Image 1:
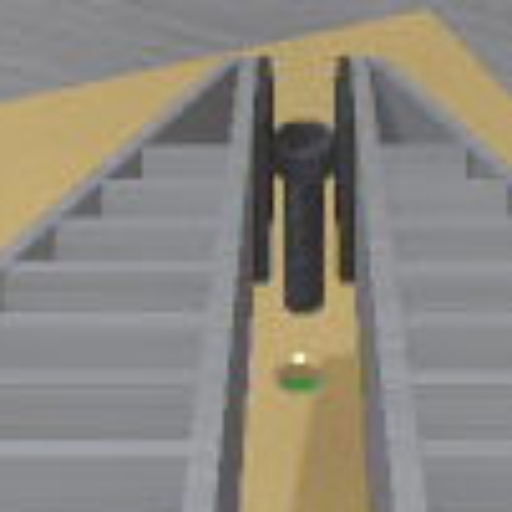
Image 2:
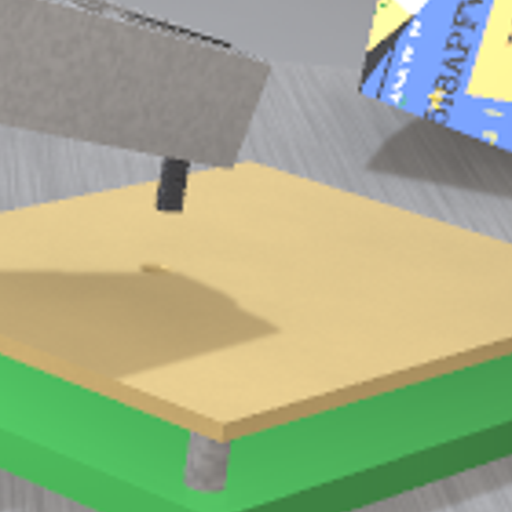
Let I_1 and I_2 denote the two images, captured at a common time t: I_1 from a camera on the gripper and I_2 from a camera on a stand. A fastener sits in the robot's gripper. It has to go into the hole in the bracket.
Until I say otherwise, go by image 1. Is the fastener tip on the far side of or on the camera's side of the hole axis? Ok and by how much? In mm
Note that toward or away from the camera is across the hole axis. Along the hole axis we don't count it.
far side, 0.3 mm

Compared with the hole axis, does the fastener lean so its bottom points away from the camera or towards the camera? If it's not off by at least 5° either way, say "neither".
neither

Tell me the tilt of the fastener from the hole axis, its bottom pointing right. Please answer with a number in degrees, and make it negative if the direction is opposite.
0
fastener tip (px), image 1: x=303, y=303
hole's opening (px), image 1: x=299, y=374
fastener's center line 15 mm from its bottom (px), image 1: x=304, y=172
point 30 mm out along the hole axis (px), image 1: x=298, y=120
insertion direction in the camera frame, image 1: [0.00, 0.87, 0.50]
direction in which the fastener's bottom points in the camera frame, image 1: [0.00, 0.88, 0.47]
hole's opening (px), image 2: x=156, y=268
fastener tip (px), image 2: x=168, y=209
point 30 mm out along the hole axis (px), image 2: x=184, y=59
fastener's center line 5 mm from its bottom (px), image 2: x=174, y=174
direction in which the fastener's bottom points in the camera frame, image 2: [-0.12, 0.96, 0.26]
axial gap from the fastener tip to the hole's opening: 8.8 mm
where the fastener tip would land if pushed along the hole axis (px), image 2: x=160, y=269
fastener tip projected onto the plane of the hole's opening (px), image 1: x=303, y=372
